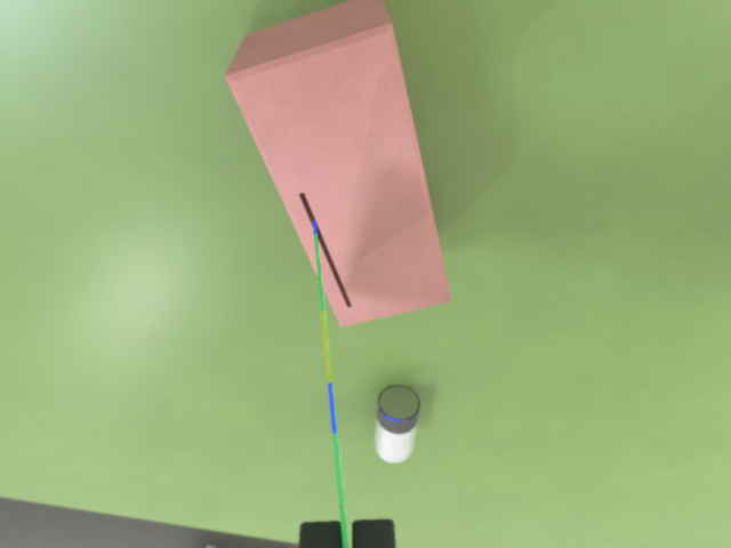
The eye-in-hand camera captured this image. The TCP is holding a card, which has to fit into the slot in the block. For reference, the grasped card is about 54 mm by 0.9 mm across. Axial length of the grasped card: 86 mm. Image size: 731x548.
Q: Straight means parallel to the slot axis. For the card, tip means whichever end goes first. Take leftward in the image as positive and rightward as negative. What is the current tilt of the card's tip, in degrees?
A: 6°
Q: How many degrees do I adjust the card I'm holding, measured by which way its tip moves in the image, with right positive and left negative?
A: 6°
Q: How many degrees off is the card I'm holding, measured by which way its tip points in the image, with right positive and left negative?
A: -6°
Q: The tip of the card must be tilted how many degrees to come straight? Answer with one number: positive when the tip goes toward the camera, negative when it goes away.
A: -18°
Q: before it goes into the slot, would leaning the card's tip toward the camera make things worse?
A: yes
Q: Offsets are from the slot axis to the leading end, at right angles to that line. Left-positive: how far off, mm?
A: 3 mm
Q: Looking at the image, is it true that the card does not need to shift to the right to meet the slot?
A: No
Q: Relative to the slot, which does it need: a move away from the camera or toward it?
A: away
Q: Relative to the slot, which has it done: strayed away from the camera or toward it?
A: toward
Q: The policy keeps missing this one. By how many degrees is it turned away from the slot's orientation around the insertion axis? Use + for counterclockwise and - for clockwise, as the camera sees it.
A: -15°
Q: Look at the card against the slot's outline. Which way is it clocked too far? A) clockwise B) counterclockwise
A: A
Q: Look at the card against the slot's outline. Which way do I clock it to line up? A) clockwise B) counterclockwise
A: B
